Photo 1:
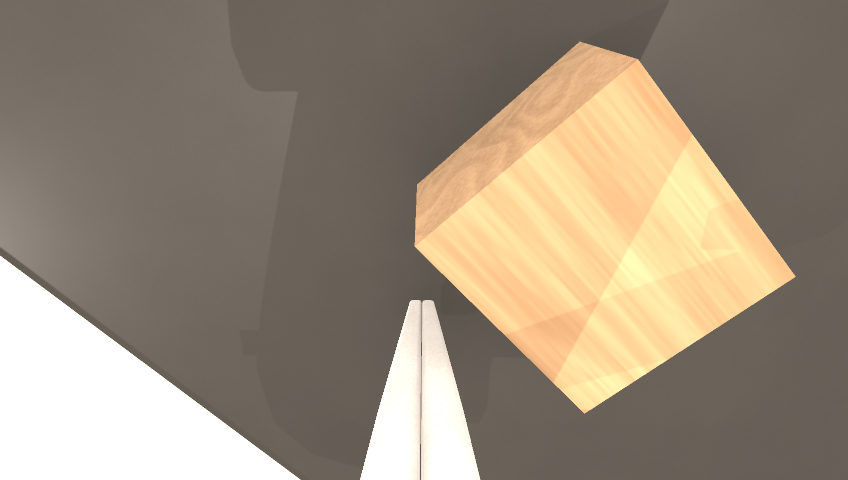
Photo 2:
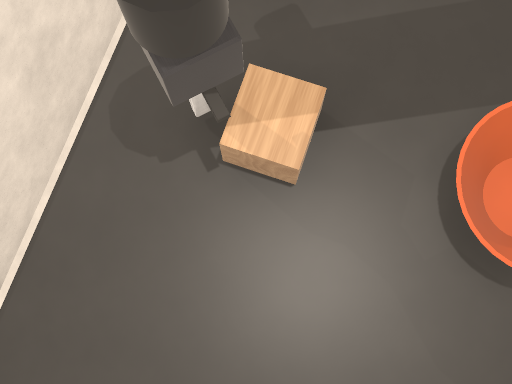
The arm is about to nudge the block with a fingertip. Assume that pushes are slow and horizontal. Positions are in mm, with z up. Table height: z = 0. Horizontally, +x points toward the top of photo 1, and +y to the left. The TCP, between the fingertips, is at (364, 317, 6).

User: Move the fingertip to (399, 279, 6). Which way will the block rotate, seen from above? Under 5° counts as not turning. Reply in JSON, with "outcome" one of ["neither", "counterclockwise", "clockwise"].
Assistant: {"outcome": "neither"}

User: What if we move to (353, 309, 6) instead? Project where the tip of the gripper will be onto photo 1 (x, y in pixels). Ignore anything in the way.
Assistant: (447, 344)

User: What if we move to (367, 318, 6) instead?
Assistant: (419, 307)

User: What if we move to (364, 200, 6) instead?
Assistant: (775, 317)
